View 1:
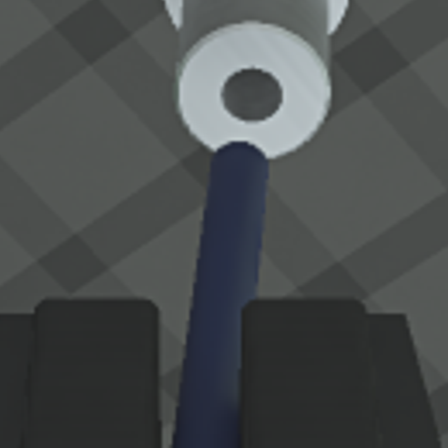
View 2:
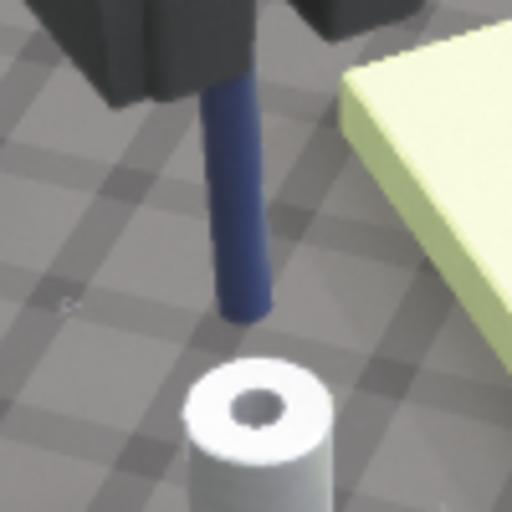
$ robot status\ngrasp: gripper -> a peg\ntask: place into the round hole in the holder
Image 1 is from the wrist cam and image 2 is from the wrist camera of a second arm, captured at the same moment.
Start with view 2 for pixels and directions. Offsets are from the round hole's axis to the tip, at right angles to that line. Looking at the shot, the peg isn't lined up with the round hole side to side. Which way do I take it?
Right
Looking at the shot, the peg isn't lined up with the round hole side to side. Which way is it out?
Left
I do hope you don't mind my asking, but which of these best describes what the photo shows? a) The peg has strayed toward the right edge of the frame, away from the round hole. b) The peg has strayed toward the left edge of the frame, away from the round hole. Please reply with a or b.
b
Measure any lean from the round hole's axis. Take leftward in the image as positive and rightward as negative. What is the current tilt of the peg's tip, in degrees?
-2°
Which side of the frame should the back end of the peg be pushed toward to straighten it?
Right
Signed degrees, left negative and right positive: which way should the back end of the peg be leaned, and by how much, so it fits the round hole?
+2°
